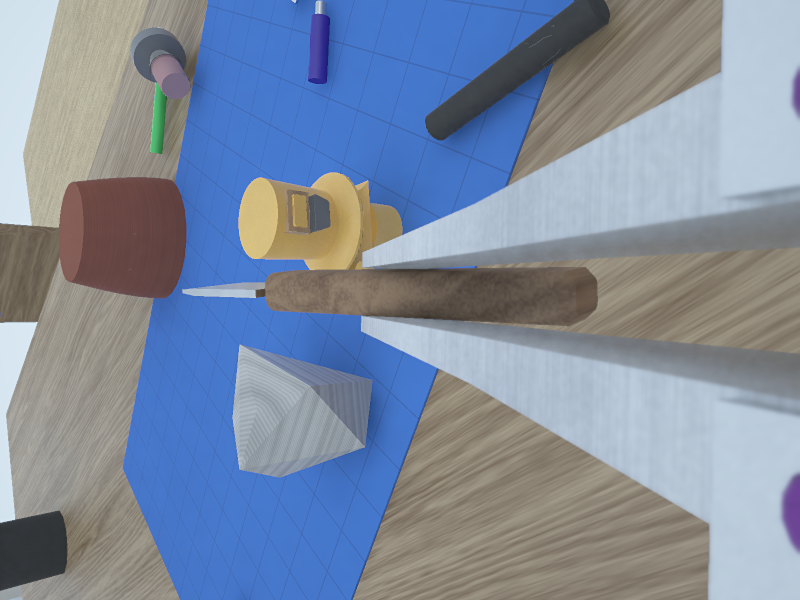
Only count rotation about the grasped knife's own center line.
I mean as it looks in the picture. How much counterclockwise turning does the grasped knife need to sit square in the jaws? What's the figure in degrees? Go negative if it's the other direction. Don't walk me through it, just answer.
-7.2
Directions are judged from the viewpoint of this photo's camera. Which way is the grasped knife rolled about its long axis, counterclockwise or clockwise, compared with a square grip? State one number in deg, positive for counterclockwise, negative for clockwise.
7.2
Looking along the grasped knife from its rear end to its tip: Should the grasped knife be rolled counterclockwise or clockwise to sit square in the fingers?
Clockwise
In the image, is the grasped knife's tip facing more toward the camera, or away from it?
Away
